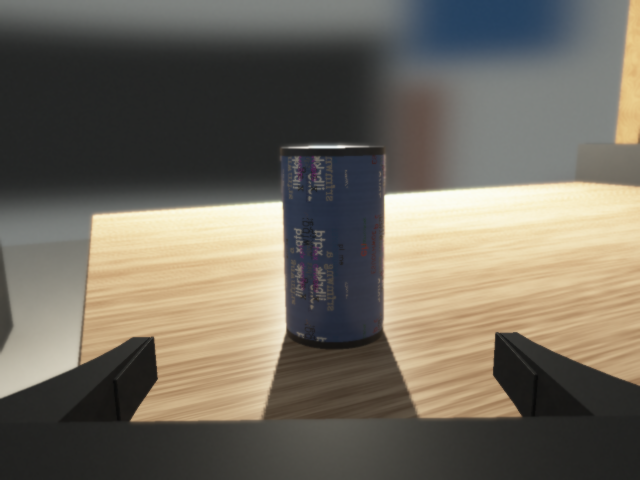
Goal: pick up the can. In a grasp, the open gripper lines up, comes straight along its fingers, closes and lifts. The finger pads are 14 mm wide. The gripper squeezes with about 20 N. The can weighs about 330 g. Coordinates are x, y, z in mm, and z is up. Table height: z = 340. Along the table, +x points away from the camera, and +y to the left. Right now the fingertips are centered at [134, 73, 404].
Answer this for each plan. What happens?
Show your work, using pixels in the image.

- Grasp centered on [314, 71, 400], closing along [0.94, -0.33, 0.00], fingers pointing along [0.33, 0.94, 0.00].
Open fingertips: [295, 259] and [345, 229]
Their height above the table: 60 mm
Way in: clear.
The fingers overlap it by 40 mm from their tips.
Width at the pads: 65 mm
Once gripped, the pads press on it head-on.
Weight: about 330 g
Center of mass: [333, 241]
The pads can hold that.
Answer: It's held firmly, and lifts cleanly.
